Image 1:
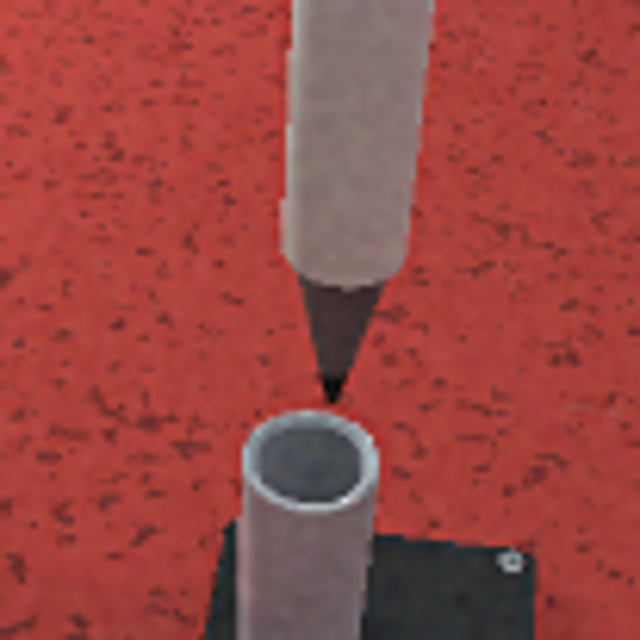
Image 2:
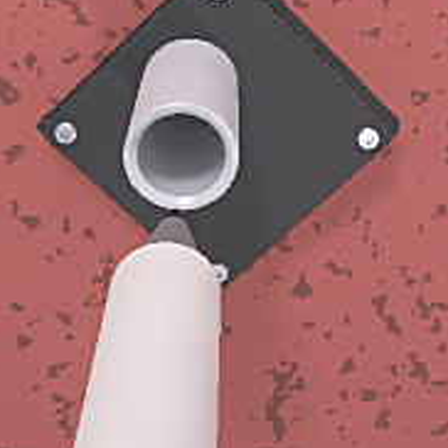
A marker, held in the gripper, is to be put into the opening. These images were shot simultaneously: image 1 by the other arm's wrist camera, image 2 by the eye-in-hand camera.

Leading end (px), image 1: (331, 401)
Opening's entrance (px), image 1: (311, 458)
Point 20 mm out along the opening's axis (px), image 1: (317, 376)
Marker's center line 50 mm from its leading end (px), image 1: (351, 150)
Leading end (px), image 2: (175, 212)
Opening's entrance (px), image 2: (181, 157)
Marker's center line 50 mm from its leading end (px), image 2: (158, 349)
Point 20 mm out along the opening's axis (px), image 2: (176, 196)
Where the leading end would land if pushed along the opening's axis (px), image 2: (180, 176)
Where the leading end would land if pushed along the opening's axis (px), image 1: (325, 474)

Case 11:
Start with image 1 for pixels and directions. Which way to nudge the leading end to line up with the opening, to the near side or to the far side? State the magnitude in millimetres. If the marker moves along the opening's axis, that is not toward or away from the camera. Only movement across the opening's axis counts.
Far side, 3.4 mm

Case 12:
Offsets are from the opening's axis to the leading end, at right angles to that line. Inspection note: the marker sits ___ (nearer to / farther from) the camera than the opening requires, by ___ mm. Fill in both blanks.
Nearer to, 3.4 mm

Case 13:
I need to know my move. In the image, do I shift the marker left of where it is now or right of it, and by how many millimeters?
Left of it, 2.7 mm

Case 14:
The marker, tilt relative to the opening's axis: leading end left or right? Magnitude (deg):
0°
